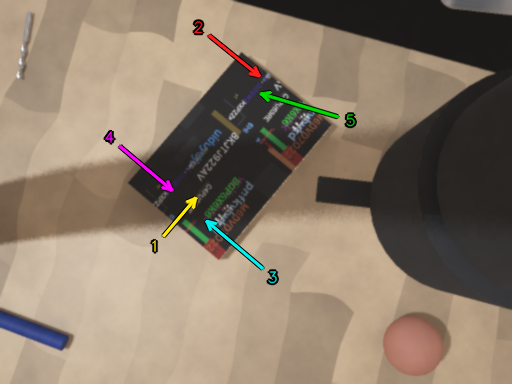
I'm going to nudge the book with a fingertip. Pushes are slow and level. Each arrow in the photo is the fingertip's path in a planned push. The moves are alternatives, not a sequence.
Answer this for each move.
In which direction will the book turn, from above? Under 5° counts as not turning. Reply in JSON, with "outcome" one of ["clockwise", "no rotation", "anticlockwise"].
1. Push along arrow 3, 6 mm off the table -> {"outcome": "clockwise"}
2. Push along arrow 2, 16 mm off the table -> {"outcome": "clockwise"}
